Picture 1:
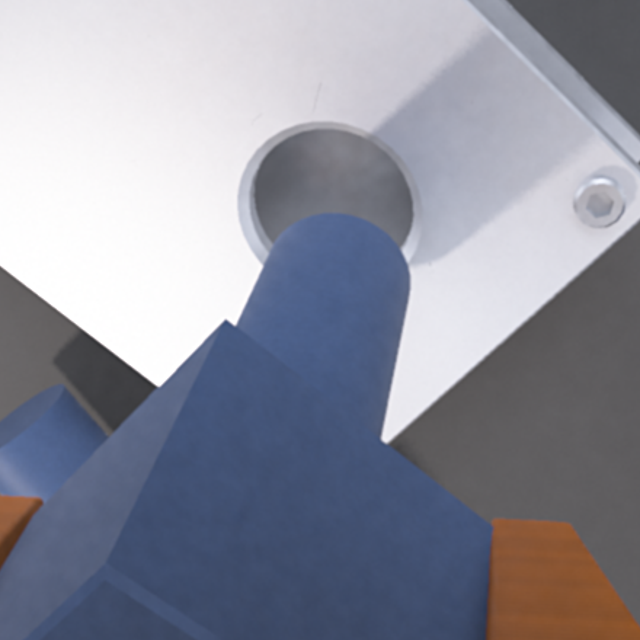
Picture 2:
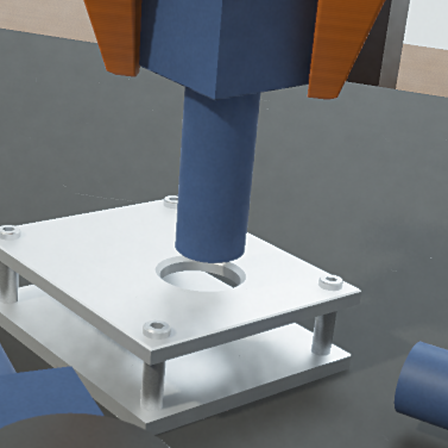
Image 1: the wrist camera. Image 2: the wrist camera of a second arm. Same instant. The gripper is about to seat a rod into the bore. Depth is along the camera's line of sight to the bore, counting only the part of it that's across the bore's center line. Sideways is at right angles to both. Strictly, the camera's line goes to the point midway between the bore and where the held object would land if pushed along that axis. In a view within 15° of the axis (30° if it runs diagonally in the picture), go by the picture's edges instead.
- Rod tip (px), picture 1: [338, 280]
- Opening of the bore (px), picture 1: [329, 213]
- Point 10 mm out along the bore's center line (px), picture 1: [315, 245]
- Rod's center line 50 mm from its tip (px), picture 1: [235, 594]
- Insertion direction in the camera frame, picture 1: [0.07, -0.48, 0.88]
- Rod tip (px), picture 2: [209, 247]
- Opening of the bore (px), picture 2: [200, 272]
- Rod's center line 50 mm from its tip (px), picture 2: [227, 36]
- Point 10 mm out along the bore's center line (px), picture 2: [204, 234]
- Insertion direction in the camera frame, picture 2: [-0.09, 0.89, 0.44]
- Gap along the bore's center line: 9 mm
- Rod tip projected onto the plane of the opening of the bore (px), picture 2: [206, 281]
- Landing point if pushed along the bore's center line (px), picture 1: [349, 250]
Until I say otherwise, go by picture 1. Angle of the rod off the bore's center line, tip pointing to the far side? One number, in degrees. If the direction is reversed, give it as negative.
-3
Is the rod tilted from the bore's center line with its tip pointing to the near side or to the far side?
Near side
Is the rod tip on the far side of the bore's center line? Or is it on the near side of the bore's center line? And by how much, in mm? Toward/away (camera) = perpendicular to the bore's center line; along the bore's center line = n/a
Far side, 4 mm
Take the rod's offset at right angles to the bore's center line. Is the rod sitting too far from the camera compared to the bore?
Yes
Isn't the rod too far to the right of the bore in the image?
Yes
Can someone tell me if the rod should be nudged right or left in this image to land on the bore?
It should be nudged left.
